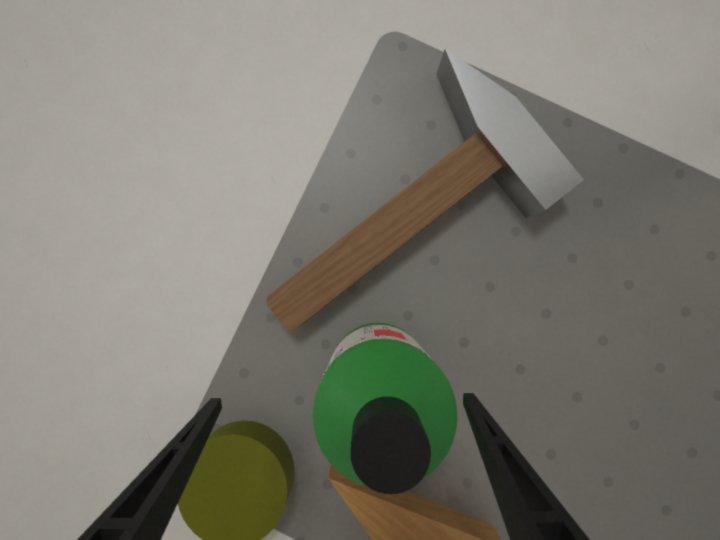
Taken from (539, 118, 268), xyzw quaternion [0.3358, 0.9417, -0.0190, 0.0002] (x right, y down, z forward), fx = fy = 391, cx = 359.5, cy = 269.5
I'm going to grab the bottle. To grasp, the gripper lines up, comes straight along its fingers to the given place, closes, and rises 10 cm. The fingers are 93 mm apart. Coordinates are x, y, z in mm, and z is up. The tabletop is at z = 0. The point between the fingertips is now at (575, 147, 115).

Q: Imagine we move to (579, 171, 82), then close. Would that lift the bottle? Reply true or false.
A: true
